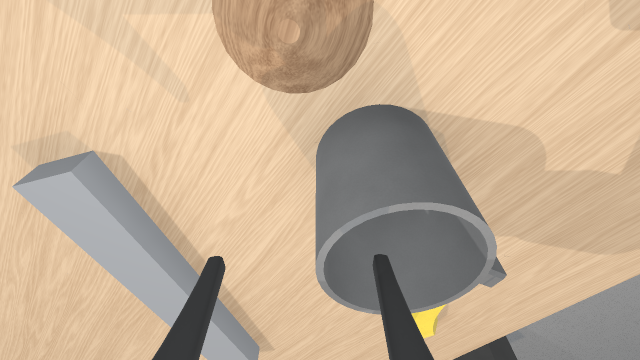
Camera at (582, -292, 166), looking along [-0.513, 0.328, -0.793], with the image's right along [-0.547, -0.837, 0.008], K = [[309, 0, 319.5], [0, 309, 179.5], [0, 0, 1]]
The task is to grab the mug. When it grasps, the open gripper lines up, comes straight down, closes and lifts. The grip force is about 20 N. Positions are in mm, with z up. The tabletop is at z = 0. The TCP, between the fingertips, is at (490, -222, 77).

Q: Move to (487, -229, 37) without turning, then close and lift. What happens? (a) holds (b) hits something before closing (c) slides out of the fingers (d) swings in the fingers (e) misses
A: a

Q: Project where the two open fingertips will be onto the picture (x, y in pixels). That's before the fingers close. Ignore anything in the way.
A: (255, 202) and (378, 201)

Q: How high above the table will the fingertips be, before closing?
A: 37 mm
